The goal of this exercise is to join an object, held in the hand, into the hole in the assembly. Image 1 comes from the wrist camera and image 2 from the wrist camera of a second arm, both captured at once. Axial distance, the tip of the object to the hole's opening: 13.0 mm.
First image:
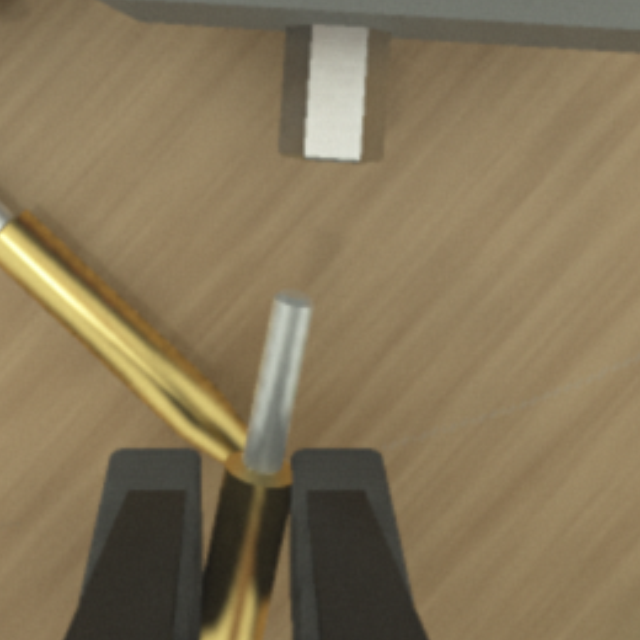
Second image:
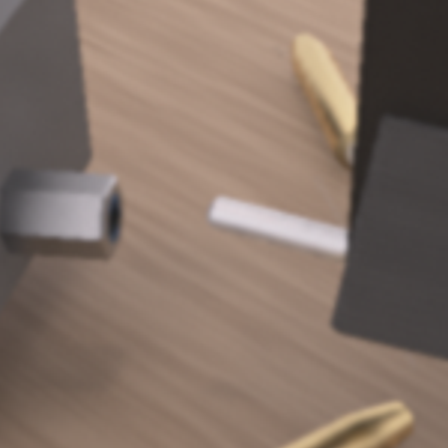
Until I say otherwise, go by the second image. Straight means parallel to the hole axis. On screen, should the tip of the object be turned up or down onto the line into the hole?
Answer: down

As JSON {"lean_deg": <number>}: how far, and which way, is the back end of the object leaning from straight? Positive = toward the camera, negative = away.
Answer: {"lean_deg": 2}

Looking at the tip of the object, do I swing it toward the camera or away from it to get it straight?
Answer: Toward

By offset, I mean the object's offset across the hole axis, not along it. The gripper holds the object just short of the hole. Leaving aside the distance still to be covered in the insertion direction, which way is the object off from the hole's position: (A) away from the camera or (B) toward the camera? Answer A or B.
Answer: B

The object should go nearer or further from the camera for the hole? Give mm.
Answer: Further, 4 mm.
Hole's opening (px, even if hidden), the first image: [330, 159]
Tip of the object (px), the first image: [295, 294]
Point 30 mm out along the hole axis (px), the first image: [311, 462]
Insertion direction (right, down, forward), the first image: [0.06, -1.00, 0.02]
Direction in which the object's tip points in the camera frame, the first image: [0.18, -0.98, -0.12]
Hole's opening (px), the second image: [114, 218]
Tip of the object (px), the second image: [211, 211]
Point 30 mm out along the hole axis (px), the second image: [356, 235]
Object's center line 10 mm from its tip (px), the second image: [290, 232]
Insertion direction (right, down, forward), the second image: [-0.99, -0.08, 0.11]
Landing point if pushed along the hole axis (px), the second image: [105, 204]
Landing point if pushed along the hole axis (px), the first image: [304, 159]
